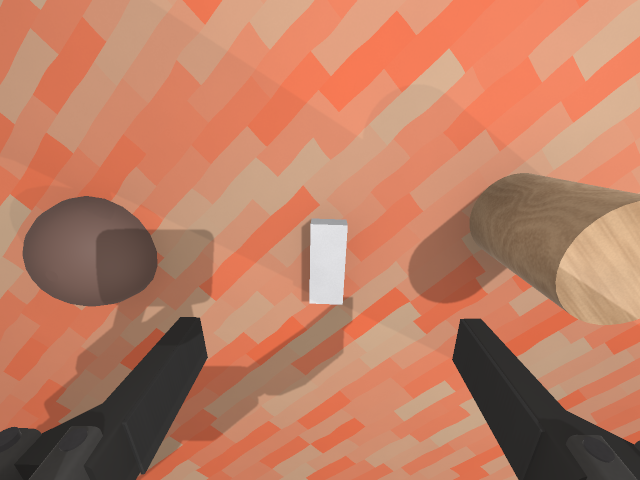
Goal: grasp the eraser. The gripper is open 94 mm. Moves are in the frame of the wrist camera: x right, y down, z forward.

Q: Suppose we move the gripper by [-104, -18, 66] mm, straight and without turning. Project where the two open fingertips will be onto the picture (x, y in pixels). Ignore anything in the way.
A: [80, 271] and [231, 271]

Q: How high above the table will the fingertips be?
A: 9 mm

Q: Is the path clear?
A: No

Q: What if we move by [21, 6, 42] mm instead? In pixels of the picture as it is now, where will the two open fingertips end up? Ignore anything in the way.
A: [276, 321] and [456, 322]

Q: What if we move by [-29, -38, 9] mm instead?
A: [144, 238] and [373, 238]

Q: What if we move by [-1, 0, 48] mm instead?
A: [239, 307] and [410, 307]
